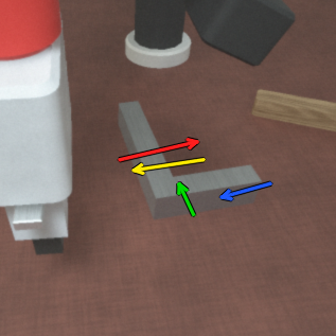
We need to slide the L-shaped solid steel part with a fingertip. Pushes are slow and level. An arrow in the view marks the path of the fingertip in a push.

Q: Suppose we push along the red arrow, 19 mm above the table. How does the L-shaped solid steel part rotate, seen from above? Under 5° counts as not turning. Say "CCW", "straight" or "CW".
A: CW
